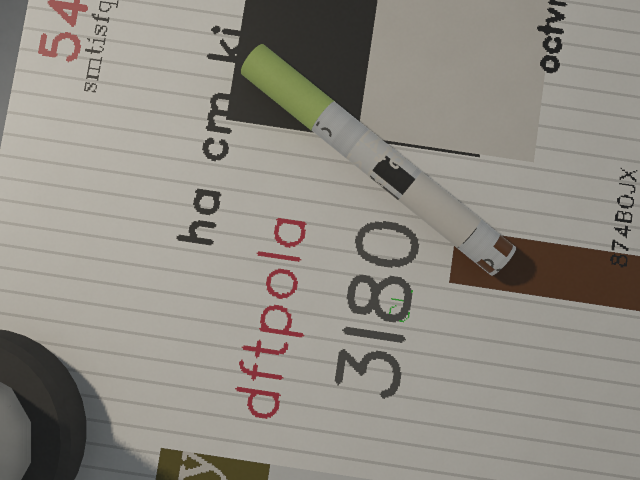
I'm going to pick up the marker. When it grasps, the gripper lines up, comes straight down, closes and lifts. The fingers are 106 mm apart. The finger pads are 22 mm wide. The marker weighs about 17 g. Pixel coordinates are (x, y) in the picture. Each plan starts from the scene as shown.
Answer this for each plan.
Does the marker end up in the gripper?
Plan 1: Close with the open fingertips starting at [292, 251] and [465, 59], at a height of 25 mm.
No.
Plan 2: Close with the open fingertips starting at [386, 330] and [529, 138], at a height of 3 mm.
Yes.
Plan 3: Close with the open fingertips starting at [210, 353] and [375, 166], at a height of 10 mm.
No.
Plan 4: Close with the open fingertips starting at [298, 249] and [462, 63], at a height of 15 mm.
No.
